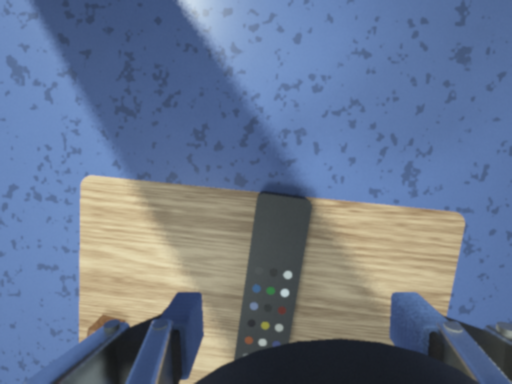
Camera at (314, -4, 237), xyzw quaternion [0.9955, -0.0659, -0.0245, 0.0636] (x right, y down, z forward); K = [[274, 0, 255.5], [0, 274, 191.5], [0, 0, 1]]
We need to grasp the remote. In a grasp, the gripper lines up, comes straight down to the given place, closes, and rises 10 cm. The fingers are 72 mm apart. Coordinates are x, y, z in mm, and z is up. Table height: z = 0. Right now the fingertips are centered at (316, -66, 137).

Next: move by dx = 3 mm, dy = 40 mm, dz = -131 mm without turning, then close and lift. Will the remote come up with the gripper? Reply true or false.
false

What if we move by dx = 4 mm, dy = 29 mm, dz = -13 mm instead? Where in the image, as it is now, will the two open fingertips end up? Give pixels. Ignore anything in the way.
(208, 233) and (379, 232)
